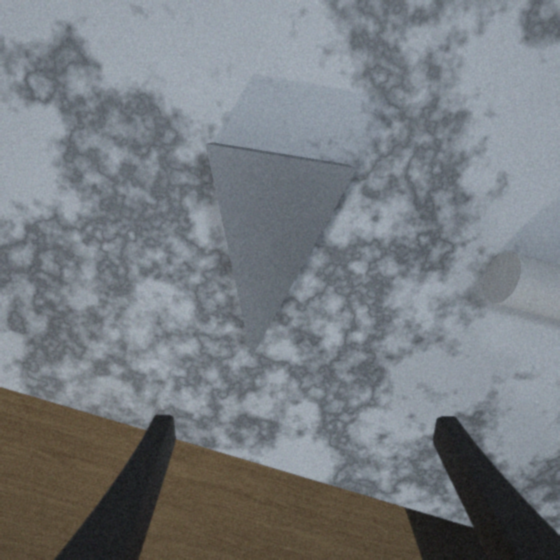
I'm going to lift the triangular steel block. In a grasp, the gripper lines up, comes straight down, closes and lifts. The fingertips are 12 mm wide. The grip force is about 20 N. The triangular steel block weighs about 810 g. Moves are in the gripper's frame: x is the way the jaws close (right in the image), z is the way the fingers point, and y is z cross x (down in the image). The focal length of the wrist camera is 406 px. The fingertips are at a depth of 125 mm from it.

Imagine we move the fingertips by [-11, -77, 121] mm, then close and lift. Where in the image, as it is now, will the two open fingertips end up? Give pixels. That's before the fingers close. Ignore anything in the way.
[197, 145] and [351, 147]

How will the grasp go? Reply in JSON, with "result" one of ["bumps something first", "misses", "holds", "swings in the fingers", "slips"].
{"result": "slips"}

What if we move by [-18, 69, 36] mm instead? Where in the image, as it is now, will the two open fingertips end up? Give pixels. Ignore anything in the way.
[164, 497] and [341, 497]
